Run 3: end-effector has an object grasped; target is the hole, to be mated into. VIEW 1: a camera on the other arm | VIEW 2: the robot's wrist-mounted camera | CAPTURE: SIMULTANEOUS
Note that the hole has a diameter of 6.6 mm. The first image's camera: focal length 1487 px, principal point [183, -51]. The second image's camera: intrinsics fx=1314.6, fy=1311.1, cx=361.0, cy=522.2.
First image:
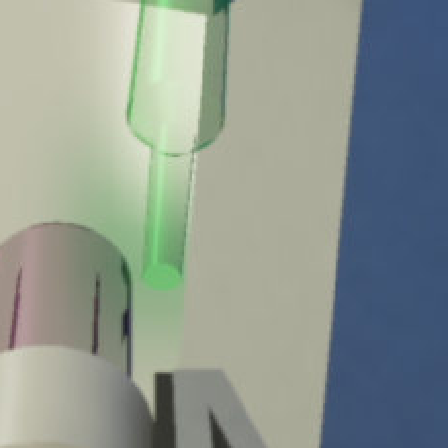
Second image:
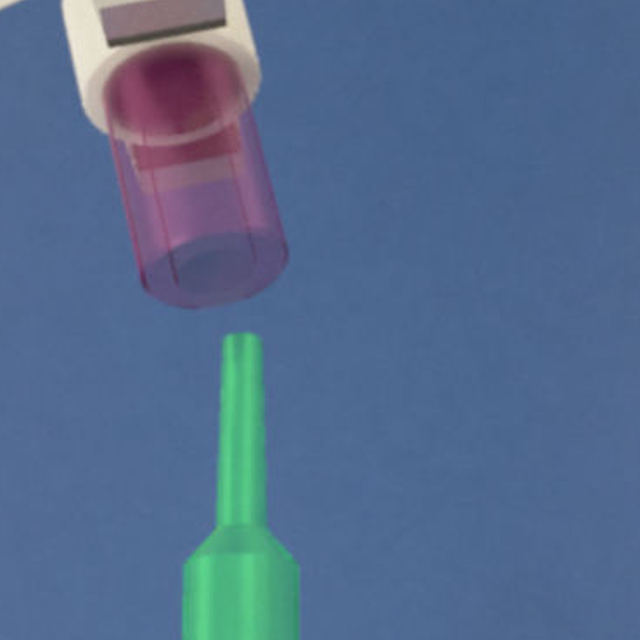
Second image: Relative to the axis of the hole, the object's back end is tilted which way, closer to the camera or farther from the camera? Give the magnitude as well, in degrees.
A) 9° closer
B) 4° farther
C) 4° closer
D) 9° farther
B

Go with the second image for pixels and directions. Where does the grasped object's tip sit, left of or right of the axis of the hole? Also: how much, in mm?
Right, 0.8 mm

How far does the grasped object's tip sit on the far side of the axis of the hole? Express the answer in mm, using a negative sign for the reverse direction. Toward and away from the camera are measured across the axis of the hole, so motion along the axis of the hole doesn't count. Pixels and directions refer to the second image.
8.3

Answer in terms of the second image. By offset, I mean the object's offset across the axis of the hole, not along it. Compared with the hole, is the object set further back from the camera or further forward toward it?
Further back

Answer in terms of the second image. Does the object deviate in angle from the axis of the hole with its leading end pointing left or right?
Right

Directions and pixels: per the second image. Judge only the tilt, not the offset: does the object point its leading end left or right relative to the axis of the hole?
Right
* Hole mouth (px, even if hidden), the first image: [58, 282]
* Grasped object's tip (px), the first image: [161, 277]
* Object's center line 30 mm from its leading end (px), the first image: [181, 45]
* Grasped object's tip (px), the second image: [242, 340]
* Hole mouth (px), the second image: [216, 272]
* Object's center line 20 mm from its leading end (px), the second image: [241, 573]
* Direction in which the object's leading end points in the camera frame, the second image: [-0.02, -0.97, 0.25]
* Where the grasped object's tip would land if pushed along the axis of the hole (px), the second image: [237, 319]
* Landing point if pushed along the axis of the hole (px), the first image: [161, 292]

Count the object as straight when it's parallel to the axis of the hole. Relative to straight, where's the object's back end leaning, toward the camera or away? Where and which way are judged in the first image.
It's leaning toward the camera.

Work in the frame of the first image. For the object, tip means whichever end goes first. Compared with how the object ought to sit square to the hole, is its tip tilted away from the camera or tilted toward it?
Away from the camera
